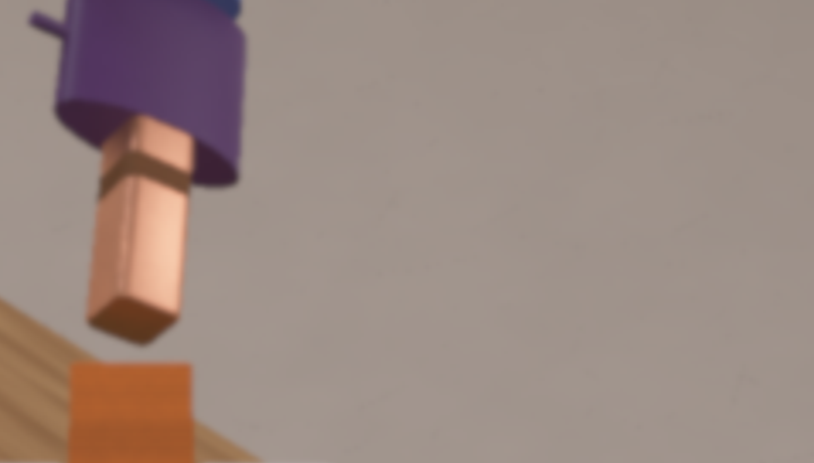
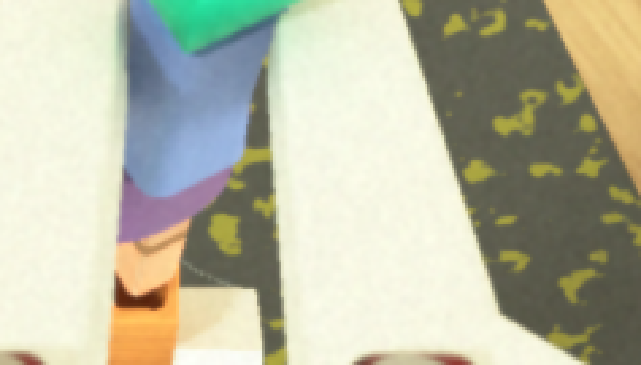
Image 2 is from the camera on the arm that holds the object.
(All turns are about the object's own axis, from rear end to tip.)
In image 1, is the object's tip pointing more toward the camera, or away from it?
Toward

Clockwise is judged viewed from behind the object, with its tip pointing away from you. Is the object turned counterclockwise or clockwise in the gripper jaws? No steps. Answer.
Counterclockwise

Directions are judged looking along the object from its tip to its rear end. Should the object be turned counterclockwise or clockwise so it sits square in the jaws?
Counterclockwise

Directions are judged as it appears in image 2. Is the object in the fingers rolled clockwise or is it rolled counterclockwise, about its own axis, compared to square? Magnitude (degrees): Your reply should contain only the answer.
Counterclockwise, 31.6 degrees

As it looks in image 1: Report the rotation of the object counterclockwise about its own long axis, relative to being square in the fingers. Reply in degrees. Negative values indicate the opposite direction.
-31.6
